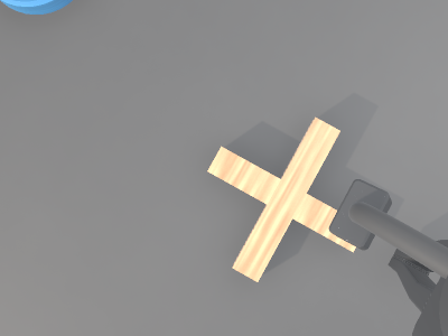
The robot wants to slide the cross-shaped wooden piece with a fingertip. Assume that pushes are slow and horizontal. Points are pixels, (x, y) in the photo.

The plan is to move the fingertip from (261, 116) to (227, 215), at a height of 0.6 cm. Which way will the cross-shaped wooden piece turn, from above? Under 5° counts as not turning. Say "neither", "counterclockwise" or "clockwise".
counterclockwise
